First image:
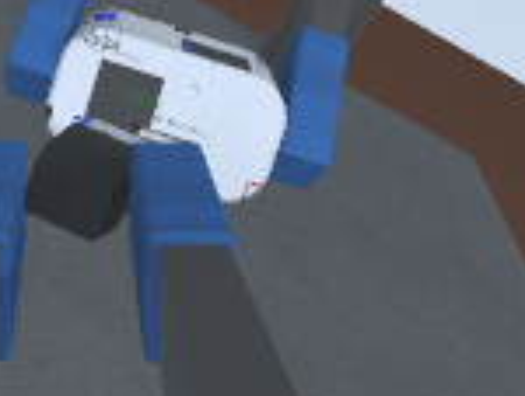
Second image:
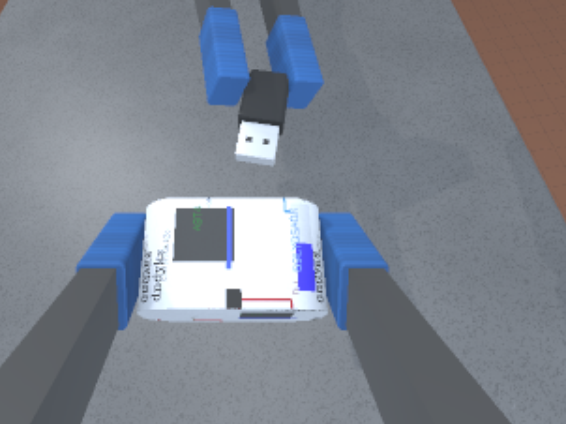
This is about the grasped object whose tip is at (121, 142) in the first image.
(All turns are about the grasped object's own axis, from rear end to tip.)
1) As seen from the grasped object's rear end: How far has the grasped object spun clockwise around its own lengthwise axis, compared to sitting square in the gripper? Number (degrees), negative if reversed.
18
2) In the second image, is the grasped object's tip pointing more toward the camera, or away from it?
toward
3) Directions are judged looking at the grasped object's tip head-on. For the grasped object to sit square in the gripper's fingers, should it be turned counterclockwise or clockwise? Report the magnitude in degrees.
clockwise, 18 deg
